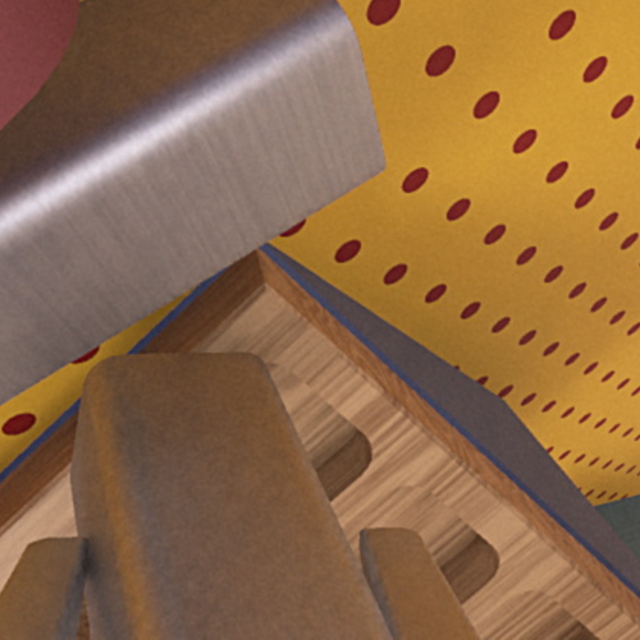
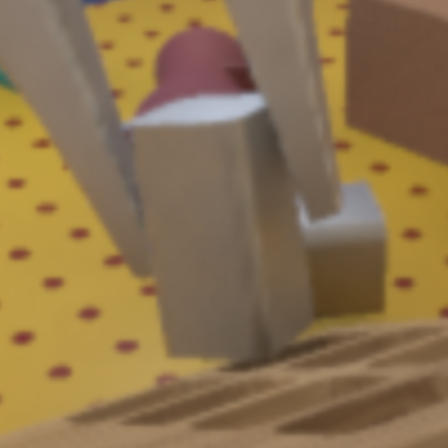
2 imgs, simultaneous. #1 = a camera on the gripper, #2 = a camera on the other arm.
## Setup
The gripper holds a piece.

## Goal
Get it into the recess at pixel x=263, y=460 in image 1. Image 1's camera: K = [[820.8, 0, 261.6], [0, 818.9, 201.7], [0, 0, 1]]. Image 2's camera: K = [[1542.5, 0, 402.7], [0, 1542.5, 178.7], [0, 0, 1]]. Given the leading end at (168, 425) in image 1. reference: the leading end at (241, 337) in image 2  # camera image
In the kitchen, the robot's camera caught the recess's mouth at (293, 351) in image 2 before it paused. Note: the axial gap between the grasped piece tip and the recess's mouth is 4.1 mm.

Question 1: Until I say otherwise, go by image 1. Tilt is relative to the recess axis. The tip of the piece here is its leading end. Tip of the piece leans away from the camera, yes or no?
No

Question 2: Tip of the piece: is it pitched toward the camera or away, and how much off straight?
Toward, 11°

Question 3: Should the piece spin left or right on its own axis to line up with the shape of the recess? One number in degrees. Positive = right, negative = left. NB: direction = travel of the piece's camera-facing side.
+36

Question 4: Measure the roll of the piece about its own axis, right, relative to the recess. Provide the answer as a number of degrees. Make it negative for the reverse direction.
-36

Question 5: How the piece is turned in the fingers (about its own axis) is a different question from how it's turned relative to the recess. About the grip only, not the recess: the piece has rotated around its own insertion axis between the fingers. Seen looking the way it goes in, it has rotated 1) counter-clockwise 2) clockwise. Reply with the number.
2

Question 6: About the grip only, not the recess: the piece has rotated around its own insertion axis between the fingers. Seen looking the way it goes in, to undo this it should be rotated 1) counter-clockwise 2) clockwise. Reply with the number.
1

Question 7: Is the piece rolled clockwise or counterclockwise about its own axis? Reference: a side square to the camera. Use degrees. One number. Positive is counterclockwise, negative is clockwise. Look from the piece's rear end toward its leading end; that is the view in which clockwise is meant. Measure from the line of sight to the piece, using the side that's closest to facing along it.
-21

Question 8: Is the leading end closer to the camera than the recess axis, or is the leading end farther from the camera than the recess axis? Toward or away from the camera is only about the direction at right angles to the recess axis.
Closer

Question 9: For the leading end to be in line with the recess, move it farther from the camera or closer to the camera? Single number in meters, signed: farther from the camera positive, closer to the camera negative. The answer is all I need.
+0.011

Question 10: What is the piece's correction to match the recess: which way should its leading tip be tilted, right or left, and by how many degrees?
Right, 10 degrees

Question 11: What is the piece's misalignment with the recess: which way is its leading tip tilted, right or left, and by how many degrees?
Left, 10 degrees
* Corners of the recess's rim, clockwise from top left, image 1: (135, 468), (265, 348), (386, 453), (260, 562)
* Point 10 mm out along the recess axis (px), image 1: (272, 507)
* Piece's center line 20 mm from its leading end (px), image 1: (203, 548)
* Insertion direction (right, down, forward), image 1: [-0.12, -0.32, 0.94]
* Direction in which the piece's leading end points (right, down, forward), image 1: [-0.29, -0.48, 0.83]
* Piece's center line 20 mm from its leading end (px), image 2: (227, 241)
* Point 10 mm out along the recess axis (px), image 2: (279, 301)
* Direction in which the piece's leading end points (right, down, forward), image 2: [0.12, 0.97, 0.23]
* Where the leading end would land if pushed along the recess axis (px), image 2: (247, 357)
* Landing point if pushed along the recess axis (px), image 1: (168, 408)

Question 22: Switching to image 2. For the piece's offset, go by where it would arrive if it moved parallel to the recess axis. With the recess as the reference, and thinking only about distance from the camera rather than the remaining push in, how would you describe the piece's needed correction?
Closer to the camera

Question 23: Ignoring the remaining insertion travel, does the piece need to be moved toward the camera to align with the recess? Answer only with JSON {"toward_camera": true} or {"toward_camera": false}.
{"toward_camera": true}
